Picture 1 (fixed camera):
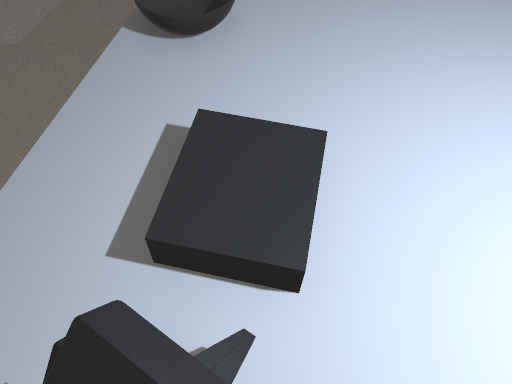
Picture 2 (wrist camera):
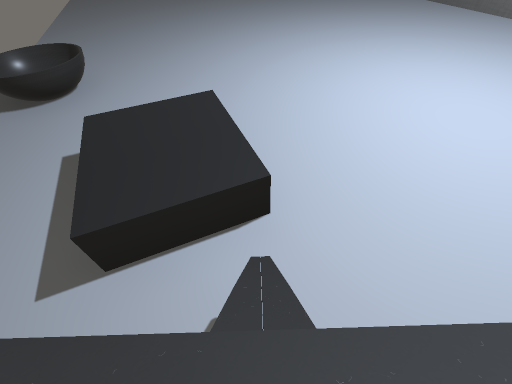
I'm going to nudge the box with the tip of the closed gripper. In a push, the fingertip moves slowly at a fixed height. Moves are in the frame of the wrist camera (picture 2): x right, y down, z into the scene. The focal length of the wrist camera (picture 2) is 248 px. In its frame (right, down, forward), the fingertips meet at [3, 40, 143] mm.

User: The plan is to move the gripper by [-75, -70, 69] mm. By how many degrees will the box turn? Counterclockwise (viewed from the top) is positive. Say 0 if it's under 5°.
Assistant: 0

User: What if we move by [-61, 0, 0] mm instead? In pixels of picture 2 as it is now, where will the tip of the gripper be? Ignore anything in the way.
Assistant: [153, 261]
